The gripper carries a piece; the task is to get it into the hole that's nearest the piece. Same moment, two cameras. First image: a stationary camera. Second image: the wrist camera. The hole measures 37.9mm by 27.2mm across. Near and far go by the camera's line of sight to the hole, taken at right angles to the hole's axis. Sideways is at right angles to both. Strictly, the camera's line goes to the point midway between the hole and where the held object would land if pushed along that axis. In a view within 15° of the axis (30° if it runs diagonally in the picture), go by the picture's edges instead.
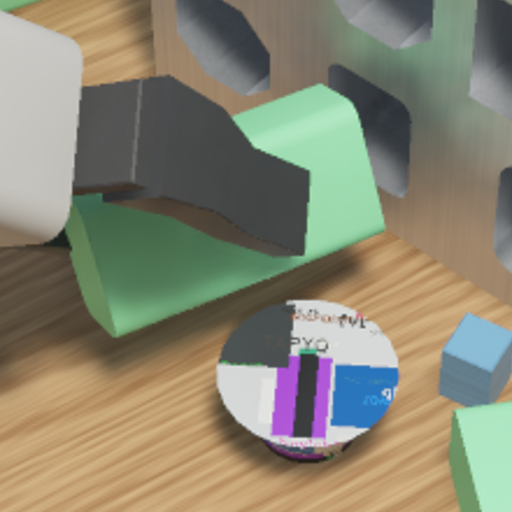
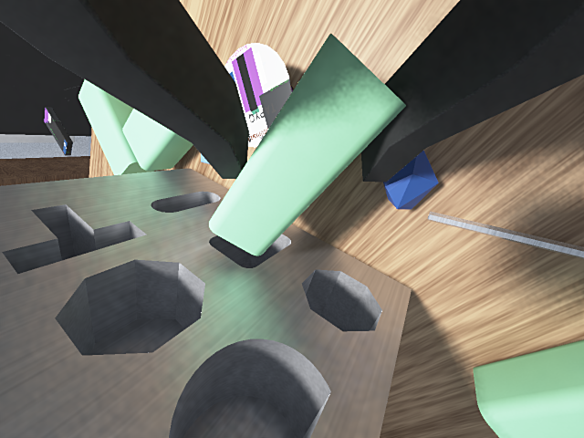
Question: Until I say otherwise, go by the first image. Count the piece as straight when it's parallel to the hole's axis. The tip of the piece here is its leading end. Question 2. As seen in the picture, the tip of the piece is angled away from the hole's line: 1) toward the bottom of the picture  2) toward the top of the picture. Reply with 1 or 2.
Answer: 1
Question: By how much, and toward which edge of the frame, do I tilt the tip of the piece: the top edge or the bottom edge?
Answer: 21.1° toward the top edge
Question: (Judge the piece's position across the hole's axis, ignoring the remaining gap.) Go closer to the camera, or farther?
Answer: Farther.
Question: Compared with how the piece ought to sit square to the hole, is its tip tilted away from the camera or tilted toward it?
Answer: Toward it
